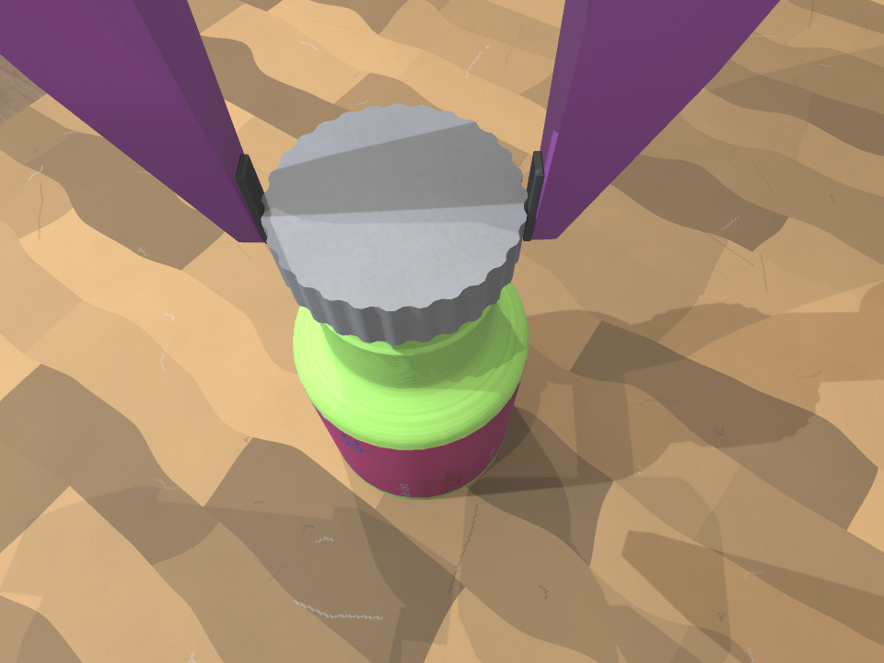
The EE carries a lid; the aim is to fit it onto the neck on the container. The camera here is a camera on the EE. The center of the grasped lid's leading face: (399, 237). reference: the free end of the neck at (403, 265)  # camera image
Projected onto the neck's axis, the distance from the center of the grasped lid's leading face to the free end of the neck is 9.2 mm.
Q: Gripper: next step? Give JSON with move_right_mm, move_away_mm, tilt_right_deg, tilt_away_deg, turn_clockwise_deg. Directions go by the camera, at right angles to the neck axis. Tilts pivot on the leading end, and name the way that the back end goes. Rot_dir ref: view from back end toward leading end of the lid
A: {"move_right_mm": 0.2, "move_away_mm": 0.1, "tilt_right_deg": 0, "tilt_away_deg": 0, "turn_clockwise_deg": 0}

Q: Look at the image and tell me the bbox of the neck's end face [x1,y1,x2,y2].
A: [310, 193, 497, 349]

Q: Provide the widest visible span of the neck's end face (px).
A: 188

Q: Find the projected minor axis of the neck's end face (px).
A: 155

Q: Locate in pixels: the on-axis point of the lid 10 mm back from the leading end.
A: (395, 202)

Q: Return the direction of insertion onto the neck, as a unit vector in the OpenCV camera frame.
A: [0.01, 0.47, 0.88]

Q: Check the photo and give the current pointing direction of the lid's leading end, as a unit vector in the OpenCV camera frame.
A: [0.01, 0.47, 0.88]

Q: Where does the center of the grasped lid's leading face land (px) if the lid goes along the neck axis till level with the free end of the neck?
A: (402, 265)

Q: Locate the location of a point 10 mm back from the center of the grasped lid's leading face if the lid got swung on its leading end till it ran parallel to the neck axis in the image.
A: (395, 202)

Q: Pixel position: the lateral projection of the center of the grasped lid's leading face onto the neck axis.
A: (400, 237)

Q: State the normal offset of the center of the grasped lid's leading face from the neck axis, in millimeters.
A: 0
